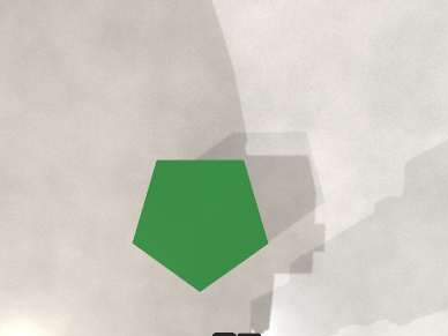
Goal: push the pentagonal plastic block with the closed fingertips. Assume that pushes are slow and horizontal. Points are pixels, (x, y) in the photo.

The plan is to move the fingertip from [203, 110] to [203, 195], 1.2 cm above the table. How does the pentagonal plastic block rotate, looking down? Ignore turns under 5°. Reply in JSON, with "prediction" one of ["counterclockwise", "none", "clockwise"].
{"prediction": "none"}
